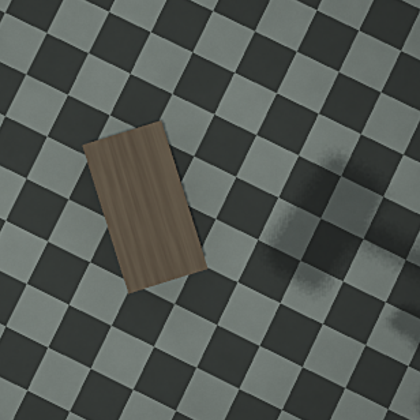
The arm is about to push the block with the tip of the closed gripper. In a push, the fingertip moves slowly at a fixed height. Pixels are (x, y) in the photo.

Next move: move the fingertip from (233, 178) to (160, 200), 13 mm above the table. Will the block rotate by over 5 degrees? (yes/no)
no
